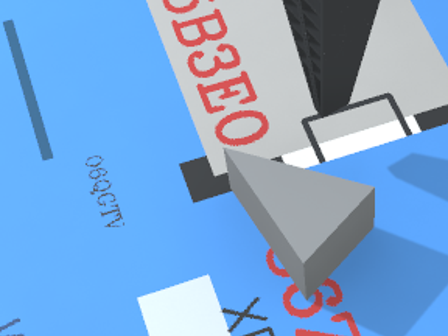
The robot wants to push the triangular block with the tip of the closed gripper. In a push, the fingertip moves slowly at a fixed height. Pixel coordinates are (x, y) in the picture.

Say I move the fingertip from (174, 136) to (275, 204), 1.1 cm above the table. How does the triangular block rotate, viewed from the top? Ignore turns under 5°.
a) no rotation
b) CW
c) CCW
a
